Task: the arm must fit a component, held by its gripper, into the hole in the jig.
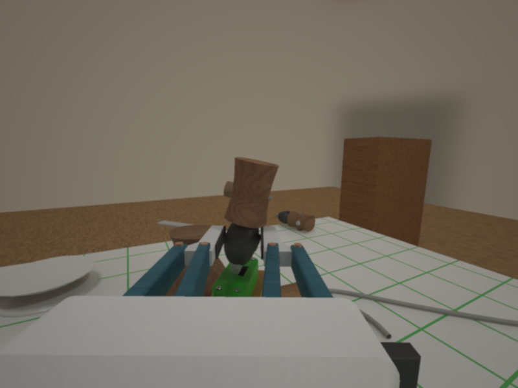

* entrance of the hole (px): (241, 270)
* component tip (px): (236, 268)
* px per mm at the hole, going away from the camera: 0.6
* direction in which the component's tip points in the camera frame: [-0.19, 0.96, 0.20]
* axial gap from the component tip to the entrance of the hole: 5.2 mm
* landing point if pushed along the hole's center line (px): (236, 274)
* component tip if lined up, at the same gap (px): (241, 264)
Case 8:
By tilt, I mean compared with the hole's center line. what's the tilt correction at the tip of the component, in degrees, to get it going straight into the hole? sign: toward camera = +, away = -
+3°
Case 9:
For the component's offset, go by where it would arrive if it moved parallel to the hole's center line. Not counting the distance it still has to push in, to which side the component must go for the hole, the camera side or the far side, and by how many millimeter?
To the far side, 7.0 mm.
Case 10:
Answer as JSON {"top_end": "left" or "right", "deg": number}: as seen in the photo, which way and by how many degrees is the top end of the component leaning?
{"top_end": "right", "deg": 11}
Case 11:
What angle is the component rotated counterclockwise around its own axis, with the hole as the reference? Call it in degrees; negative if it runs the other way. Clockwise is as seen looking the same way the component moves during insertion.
1
